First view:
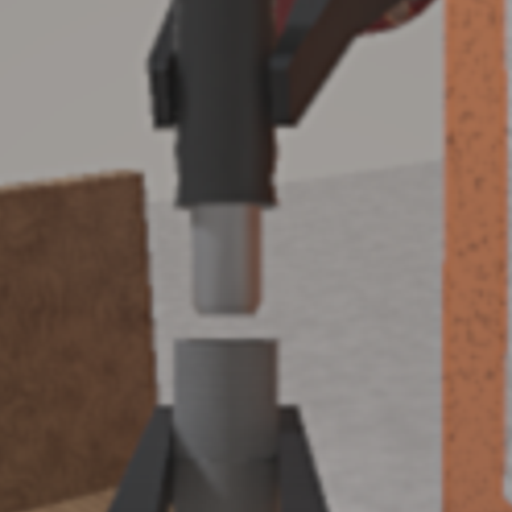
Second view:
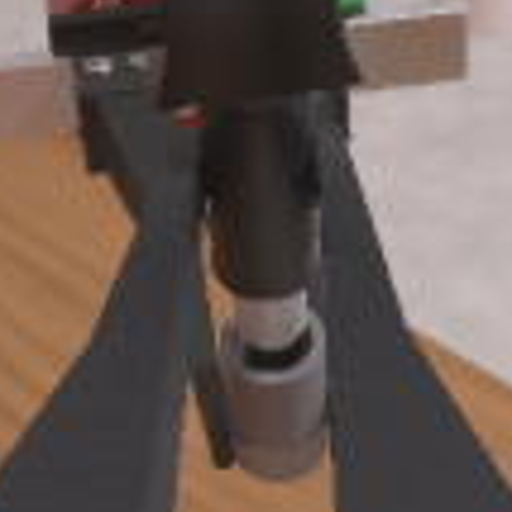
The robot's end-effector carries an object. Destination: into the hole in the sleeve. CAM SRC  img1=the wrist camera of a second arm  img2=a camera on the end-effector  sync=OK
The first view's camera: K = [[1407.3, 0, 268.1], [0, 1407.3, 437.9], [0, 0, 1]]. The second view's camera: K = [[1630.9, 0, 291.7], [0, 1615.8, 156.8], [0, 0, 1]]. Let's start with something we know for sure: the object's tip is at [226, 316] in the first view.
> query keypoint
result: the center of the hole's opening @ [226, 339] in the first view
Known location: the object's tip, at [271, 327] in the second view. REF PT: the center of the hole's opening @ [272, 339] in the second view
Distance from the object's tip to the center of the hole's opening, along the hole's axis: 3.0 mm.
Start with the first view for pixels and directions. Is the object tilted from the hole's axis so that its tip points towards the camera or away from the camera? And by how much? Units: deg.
0°

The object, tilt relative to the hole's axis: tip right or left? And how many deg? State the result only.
0°

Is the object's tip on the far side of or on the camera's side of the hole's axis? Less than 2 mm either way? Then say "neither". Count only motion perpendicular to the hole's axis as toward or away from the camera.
neither
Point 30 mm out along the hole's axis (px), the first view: [225, 103]
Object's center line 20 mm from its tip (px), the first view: [226, 159]
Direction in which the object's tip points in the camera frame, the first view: [0.00, 1.00, 0.08]
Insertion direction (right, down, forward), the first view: [0.00, 1.00, 0.08]
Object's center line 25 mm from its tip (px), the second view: [262, 197]
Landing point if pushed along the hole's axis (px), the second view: [272, 341]
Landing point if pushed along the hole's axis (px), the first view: [226, 339]
